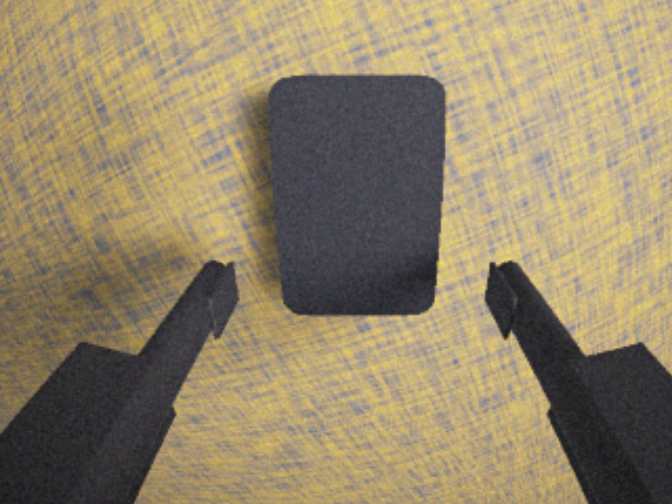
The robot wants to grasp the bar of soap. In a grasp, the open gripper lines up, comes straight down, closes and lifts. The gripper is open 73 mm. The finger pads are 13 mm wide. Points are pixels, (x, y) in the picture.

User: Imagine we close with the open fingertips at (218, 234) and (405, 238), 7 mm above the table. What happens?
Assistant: A finger hits the bar of soap on the way in.
